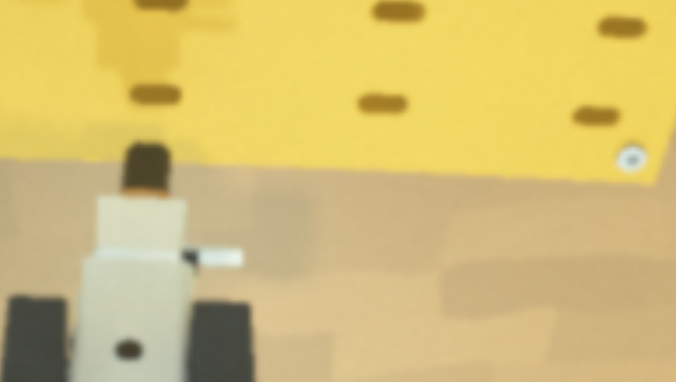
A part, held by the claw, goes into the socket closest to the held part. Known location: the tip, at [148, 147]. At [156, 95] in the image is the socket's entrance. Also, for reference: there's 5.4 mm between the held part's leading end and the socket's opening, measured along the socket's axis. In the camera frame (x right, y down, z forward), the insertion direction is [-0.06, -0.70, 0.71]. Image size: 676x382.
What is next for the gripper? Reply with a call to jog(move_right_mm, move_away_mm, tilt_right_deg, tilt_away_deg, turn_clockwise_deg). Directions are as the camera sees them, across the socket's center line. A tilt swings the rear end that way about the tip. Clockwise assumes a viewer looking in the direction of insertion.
jog(0.8, -4.5, 2, 2, 0)

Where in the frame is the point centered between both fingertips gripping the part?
[128, 337]

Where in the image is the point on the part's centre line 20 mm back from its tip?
[139, 244]

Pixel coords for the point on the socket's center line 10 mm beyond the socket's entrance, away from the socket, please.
[155, 141]

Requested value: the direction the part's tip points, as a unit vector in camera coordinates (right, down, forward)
[-0.02, -0.67, 0.74]

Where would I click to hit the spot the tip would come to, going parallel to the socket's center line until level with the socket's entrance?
[149, 122]

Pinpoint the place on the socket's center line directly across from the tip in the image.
[155, 120]
